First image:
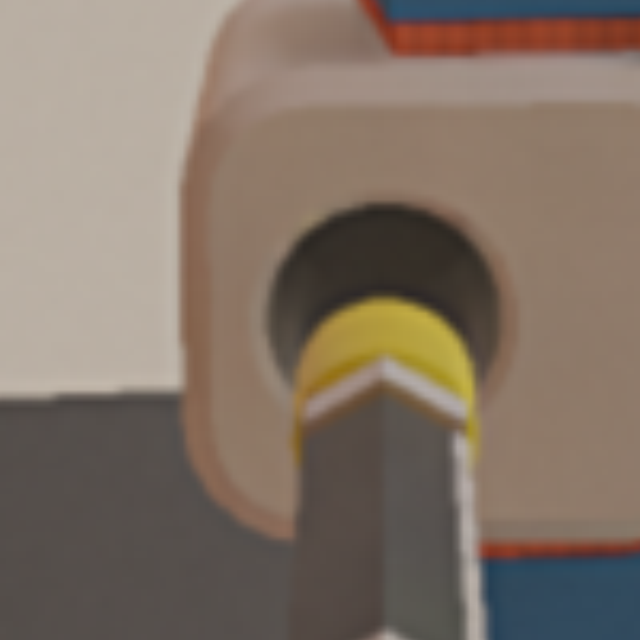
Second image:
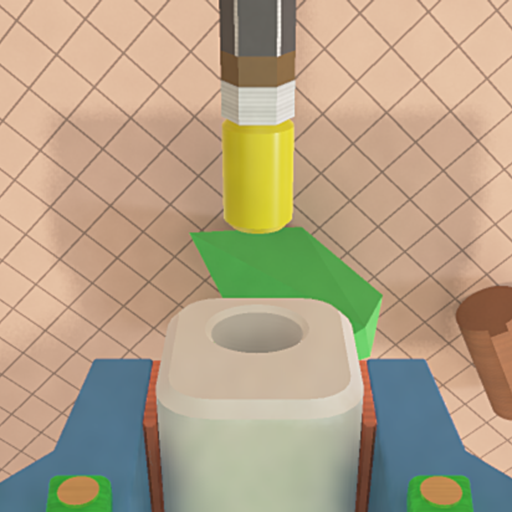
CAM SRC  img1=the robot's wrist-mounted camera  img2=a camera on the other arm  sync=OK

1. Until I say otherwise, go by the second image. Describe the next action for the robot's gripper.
It's lined up and straight, so push it straight in.
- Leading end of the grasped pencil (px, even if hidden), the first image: (384, 382)
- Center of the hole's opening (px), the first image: (384, 322)
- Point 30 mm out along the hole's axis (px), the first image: (384, 455)
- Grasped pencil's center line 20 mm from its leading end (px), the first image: (384, 479)
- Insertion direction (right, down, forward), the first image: [0.02, -0.33, 0.94]
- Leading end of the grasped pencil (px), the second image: (257, 223)
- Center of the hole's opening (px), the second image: (257, 327)
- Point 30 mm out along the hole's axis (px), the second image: (256, 106)
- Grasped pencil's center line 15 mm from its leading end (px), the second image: (257, 105)
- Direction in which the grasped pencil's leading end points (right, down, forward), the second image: [0.00, 0.86, 0.51]
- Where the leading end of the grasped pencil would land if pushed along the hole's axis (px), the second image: (258, 327)
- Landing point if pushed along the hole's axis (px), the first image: (384, 320)

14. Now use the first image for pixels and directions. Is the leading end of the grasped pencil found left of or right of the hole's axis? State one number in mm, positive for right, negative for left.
0.0

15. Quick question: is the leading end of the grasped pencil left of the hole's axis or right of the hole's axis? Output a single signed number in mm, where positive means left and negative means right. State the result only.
0.0
